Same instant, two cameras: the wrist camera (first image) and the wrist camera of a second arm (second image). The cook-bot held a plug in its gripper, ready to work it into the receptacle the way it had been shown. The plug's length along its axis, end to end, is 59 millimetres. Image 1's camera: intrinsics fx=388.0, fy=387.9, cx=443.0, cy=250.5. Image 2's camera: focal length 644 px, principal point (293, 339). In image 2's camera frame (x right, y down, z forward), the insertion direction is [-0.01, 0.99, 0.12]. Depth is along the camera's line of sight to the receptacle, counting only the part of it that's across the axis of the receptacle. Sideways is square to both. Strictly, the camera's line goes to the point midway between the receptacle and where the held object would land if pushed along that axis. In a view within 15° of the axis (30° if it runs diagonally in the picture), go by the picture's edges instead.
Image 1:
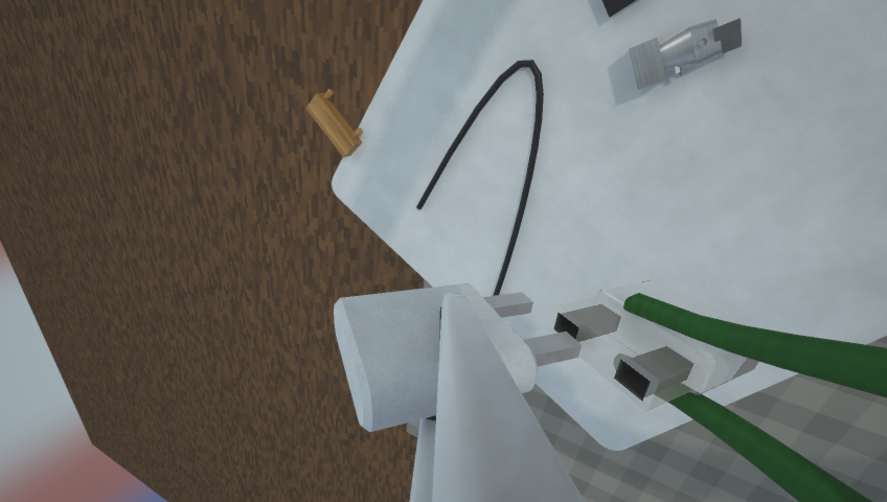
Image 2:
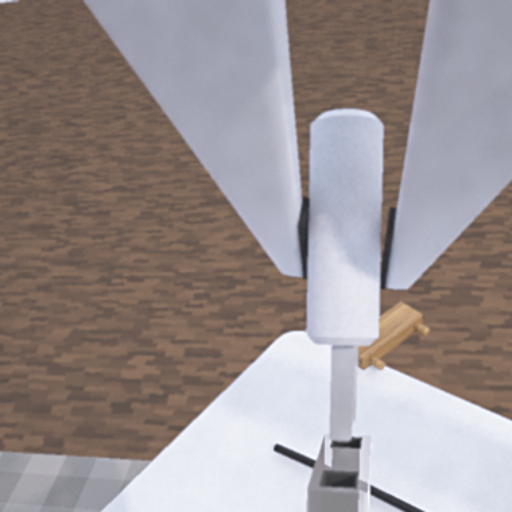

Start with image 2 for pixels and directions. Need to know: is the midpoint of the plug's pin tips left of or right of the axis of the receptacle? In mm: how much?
0.0 mm
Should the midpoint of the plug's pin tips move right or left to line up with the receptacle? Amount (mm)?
0.0 mm
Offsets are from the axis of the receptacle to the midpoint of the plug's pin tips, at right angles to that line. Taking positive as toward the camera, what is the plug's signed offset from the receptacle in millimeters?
-16.5 mm
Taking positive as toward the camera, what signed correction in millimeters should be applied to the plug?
+16.5 mm
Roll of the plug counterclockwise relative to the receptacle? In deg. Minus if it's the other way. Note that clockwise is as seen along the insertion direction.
0
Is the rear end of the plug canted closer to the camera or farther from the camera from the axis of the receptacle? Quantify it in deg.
5° farther
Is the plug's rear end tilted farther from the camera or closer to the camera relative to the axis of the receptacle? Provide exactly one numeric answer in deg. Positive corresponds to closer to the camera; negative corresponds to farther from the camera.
-5
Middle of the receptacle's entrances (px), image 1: (595, 351)
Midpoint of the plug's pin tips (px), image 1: (548, 321)
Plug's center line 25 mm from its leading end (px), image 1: (473, 334)
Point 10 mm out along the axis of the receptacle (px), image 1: (567, 360)
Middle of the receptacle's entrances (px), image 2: (343, 458)
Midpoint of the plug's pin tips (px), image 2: (344, 428)
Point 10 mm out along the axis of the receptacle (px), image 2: (344, 404)
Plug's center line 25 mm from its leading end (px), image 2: (346, 306)
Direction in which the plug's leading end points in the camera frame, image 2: [-0.02, 1.00, 0.04]
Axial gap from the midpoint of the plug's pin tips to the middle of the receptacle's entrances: 1.3 mm
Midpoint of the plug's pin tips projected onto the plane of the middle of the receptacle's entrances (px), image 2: (344, 434)
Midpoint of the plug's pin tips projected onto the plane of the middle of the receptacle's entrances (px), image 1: (552, 320)
